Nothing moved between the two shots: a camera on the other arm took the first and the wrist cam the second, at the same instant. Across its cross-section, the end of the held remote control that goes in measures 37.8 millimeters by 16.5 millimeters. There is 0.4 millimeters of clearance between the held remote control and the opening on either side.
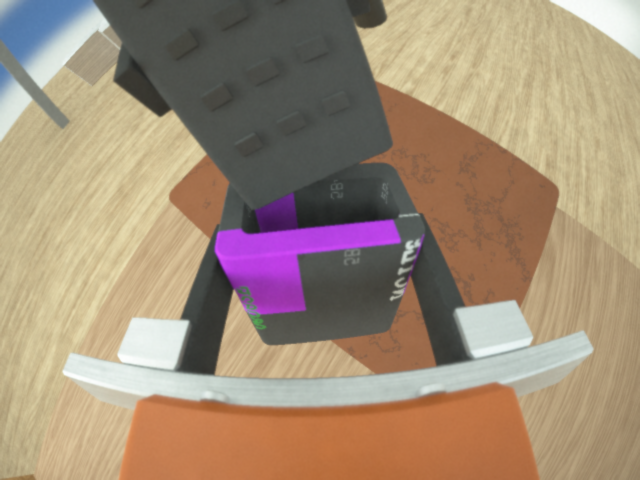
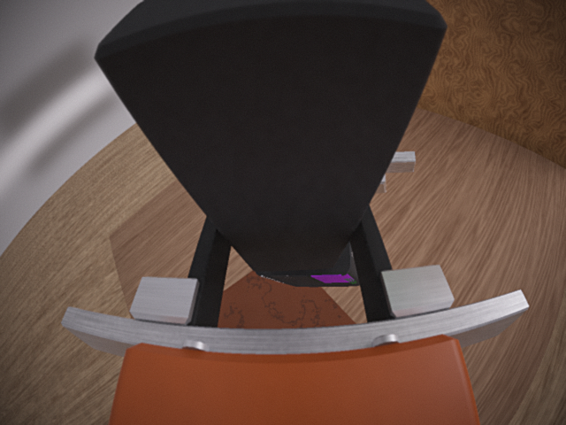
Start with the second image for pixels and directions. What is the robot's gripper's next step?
Tilt the held remote control's rear end 19.8° to the left, pivoting on its tip. Twist it 5.5° clockwise, as seen from its rear end. Shift the held remote control 0.8 mm to the right and 6.8 mm toward the top of the picture. Then slide it straight in.
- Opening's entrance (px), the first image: [318, 202]
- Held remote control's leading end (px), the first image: [316, 163]
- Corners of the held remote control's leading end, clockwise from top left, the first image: [253, 177], [371, 123], [391, 149], [255, 210]
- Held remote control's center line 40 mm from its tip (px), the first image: [236, 17]
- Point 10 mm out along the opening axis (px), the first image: [317, 169]
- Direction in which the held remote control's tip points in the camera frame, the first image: [0.37, 0.56, 0.74]
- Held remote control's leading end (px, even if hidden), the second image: [292, 253]
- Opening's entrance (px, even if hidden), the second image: [299, 242]
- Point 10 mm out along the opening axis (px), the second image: [291, 237]
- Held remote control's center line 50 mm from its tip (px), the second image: [287, 205]
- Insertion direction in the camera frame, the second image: [0.40, 0.36, 0.84]
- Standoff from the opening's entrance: 7.3 mm
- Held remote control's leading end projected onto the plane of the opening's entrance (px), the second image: [298, 256]
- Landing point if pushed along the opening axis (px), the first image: [317, 185]
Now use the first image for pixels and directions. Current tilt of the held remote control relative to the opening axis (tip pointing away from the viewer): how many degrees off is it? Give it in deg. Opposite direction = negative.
+3.8
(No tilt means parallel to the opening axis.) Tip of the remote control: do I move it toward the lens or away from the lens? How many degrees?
Toward the lens, 3.8°
